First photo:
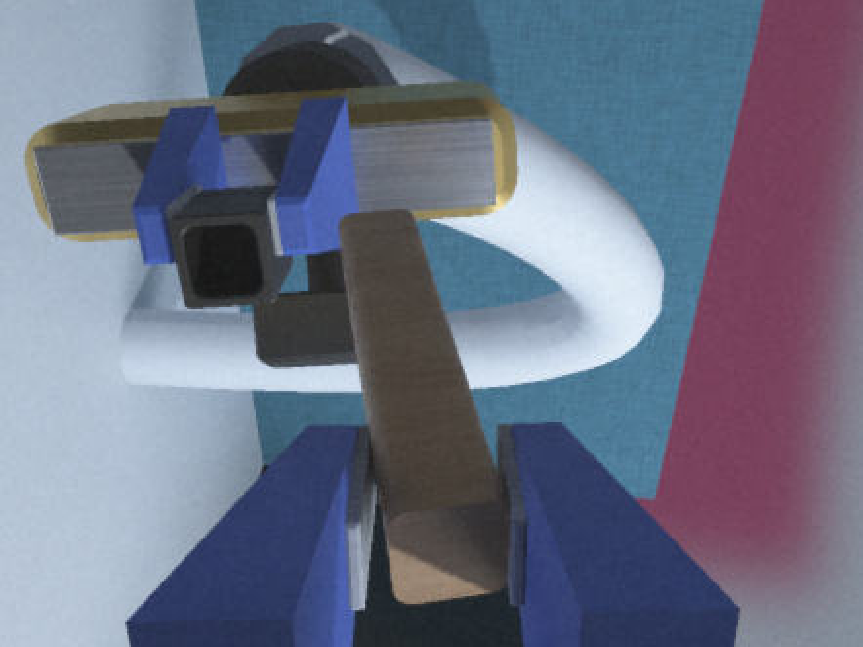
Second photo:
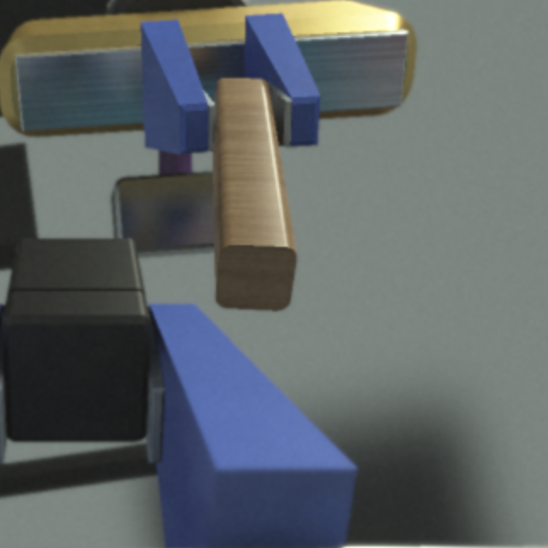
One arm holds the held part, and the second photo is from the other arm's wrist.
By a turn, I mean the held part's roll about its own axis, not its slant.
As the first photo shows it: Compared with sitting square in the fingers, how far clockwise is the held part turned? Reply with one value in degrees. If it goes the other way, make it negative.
-2

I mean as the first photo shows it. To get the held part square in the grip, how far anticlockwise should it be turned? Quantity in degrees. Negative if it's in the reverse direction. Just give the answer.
-2
